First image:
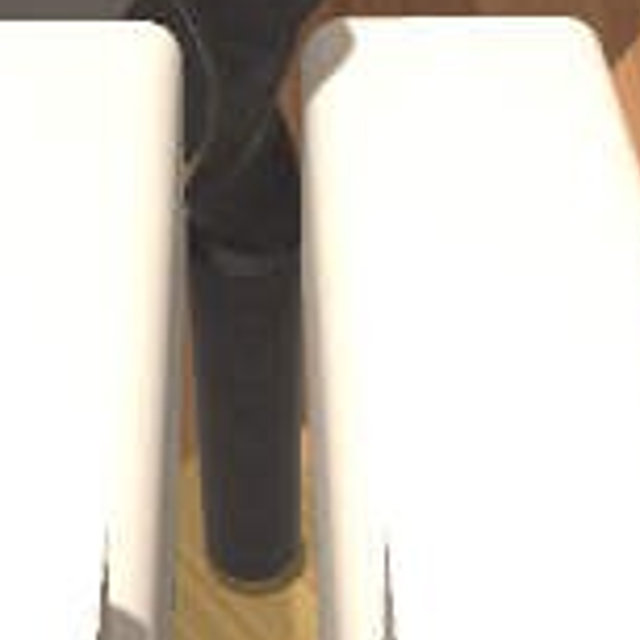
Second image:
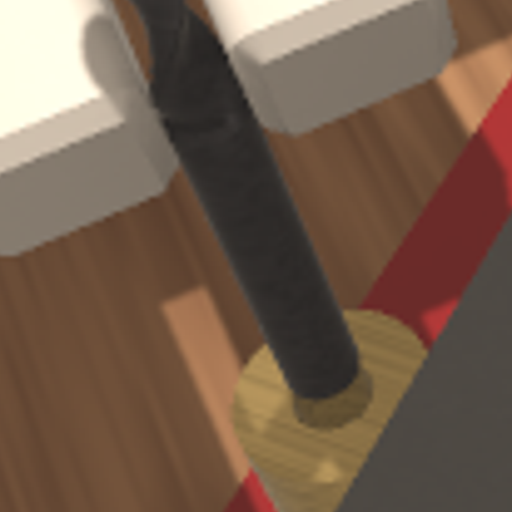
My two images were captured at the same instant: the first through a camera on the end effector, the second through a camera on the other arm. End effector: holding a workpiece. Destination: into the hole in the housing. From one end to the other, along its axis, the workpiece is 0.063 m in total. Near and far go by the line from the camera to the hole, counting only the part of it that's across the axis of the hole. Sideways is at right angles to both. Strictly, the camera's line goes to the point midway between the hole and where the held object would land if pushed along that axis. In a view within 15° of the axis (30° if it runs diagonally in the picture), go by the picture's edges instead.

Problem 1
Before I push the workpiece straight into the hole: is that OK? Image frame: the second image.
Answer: Not yet. Move the workpiece 0.6 mm to the near side. Then slide it straight in.
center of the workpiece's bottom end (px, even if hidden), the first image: [252, 542]
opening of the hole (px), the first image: [255, 550]
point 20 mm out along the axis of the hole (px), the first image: [253, 339]
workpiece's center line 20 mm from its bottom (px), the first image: [245, 331]
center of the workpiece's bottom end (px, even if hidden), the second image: [324, 371]
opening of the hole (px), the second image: [332, 393]
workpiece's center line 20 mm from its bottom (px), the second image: [243, 193]
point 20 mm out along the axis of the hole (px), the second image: [250, 223]
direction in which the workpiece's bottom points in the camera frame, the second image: [0.12, 0.65, 0.75]
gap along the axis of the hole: 1.9 mm
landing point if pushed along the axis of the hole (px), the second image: [331, 386]
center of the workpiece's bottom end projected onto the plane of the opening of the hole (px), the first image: [252, 560]

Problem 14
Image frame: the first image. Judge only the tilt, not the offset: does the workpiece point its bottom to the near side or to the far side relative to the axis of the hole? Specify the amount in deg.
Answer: far side, 1 deg
